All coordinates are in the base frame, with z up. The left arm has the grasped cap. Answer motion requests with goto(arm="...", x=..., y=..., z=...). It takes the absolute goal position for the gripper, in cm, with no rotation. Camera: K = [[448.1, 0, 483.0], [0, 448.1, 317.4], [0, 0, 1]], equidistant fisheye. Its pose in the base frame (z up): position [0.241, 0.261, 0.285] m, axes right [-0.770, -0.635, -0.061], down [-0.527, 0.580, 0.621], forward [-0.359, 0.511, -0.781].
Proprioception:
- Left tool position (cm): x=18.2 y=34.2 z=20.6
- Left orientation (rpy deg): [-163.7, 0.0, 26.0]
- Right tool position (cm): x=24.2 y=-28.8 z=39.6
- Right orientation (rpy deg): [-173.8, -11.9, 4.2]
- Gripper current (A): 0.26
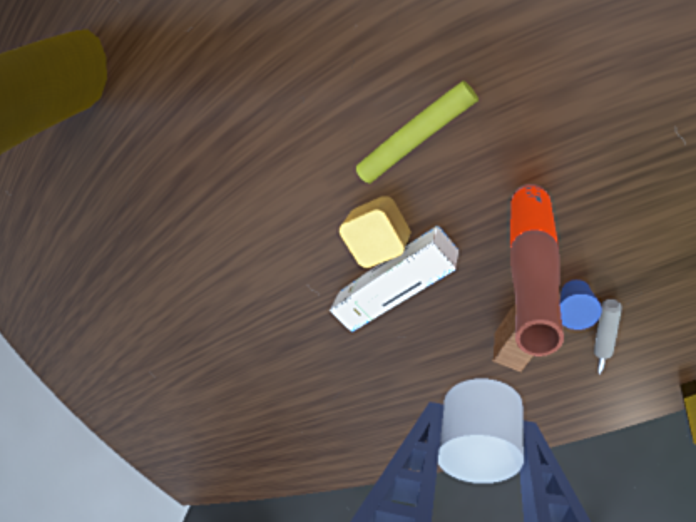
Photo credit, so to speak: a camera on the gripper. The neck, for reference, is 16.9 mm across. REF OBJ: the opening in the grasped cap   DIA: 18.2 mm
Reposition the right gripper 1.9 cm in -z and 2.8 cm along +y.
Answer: goto(arm="right", x=24.2, y=-26.0, z=37.7)
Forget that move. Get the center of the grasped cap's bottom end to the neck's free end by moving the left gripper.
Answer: goto(arm="left", x=16.6, y=33.4, z=17.1)
